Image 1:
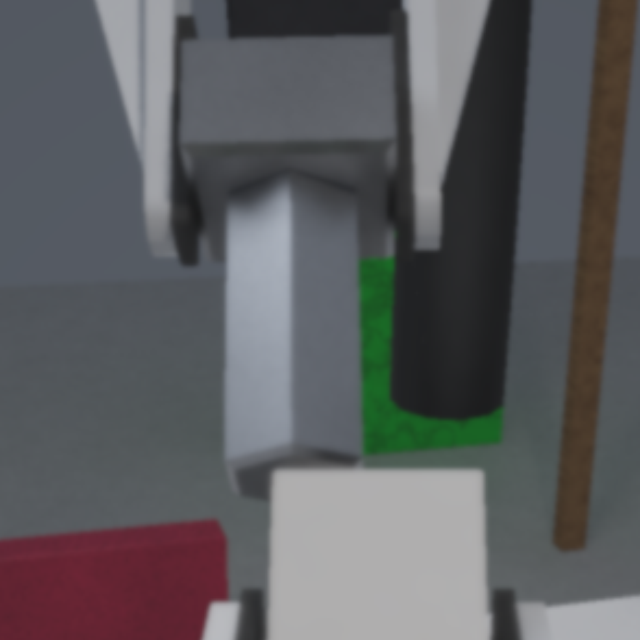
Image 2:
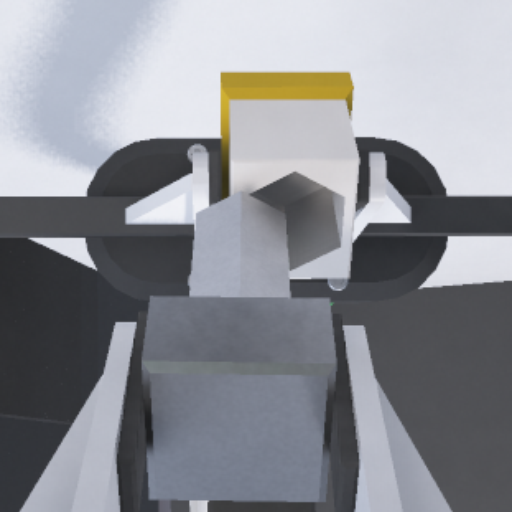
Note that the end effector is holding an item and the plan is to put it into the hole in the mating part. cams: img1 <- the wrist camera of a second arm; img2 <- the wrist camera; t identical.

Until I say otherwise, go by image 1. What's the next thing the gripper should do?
Move the item 8 mm right. Then slide it straight in.
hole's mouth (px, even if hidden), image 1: [377, 510]
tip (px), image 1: [296, 481]
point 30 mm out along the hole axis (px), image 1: [377, 255]
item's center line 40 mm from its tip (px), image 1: [293, 155]
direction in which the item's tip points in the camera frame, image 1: [0.03, 0.94, -0.33]
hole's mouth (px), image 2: [292, 222]
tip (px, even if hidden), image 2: [240, 232]
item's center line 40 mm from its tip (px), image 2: [238, 398]
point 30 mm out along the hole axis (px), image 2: [306, 337]
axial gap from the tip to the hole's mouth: 3 mm
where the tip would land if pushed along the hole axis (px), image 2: [240, 222]
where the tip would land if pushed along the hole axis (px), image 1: [295, 511]
